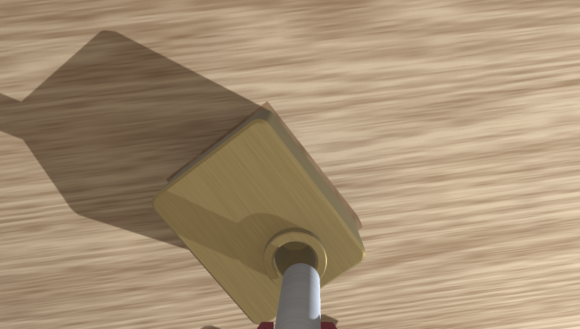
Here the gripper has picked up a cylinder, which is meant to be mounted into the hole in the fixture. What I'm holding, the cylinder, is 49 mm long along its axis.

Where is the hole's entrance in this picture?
(294, 261)
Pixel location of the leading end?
(301, 280)
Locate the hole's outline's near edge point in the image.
(294, 242)
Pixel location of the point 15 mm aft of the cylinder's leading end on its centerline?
(299, 304)
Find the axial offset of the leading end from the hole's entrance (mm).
3
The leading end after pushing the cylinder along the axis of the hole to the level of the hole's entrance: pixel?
(301, 276)
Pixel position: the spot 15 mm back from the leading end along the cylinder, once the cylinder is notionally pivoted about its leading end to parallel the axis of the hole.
(301, 306)
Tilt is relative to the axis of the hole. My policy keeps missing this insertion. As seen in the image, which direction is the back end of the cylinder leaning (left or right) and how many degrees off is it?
Left, 3 degrees
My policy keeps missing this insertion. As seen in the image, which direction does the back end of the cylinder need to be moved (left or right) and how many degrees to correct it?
Right, 3 degrees
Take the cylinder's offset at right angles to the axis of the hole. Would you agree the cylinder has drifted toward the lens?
No
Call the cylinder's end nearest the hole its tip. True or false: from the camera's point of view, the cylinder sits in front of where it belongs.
False
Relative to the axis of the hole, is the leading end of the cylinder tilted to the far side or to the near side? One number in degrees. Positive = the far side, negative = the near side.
3
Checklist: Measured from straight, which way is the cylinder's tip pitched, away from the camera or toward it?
The tip is pitched 3° away from the camera.
